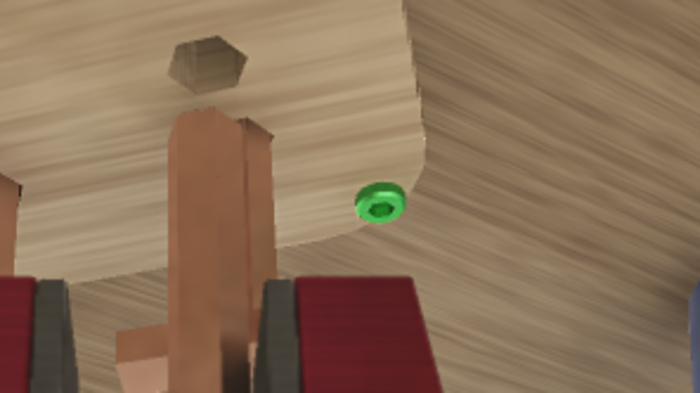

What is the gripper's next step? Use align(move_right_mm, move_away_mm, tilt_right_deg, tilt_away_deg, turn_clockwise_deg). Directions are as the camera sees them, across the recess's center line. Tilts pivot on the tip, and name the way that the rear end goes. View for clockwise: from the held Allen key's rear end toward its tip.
align(0.3, -2.6, 0, 0, -1)

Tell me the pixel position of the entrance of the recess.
(207, 66)

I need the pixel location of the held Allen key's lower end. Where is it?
(204, 129)

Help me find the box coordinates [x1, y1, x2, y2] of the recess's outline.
[167, 36, 246, 93]

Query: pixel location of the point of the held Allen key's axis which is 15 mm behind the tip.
(206, 266)

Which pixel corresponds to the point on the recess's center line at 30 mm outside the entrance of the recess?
(212, 351)

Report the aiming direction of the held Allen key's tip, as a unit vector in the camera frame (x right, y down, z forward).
[0.00, -0.89, 0.46]

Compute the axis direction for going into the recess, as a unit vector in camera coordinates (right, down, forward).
[0.00, -0.89, 0.46]

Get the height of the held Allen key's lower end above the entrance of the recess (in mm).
5.0

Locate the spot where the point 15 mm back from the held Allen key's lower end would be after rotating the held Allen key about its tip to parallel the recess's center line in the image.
(206, 266)

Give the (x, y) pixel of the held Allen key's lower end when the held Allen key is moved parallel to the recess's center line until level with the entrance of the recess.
(203, 86)
